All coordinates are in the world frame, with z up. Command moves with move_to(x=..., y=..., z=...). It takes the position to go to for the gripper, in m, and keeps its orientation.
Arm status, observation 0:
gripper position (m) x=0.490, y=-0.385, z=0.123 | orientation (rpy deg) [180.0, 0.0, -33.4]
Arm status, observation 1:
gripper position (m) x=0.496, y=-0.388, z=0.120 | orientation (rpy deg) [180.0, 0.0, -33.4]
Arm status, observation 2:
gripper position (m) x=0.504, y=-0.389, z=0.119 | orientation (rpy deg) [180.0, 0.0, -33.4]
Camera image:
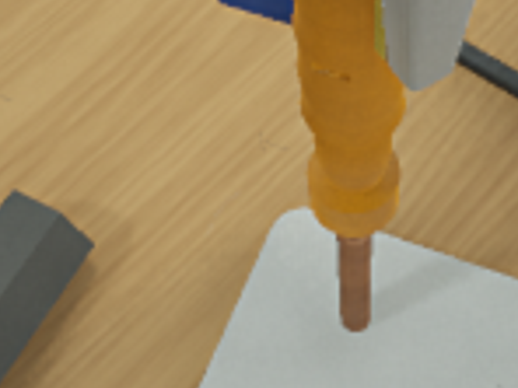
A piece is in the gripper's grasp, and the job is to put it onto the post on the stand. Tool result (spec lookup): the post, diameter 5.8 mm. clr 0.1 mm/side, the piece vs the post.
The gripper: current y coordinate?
-0.389
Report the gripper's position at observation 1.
x=0.496, y=-0.388, z=0.120
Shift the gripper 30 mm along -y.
move_to(x=0.504, y=-0.419, z=0.119)
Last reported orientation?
[180.0, 0.0, -33.4]
